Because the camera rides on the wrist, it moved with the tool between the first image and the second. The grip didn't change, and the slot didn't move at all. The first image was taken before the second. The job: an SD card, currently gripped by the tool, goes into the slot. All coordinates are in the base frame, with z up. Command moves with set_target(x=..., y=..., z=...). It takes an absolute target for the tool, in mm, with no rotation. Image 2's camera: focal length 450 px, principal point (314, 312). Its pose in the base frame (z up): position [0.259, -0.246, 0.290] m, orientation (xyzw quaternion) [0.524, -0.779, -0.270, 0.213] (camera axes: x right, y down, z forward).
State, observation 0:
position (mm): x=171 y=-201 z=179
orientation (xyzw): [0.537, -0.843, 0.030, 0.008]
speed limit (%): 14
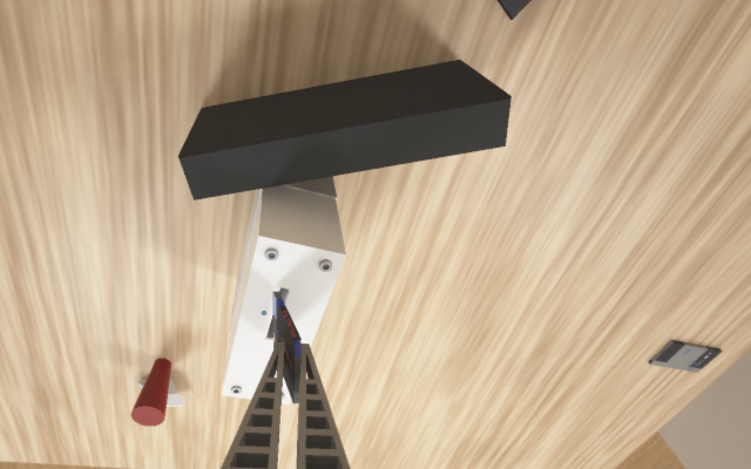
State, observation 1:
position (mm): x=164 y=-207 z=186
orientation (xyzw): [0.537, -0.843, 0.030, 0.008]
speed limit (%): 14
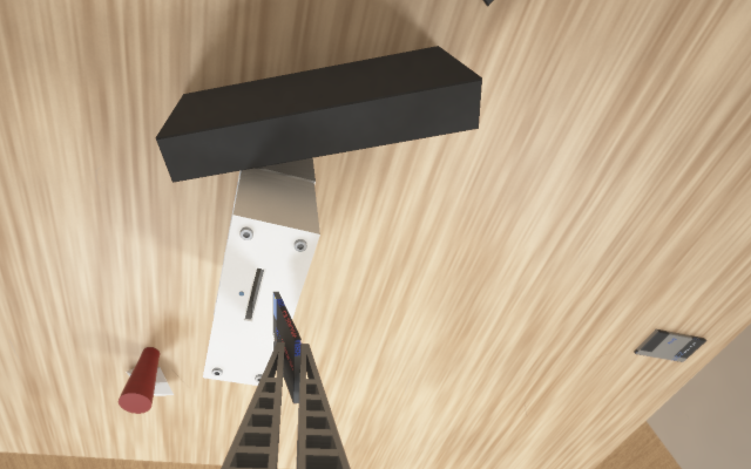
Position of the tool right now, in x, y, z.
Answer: x=164 y=-207 z=186
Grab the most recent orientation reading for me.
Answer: [0.537, -0.843, 0.030, 0.008]
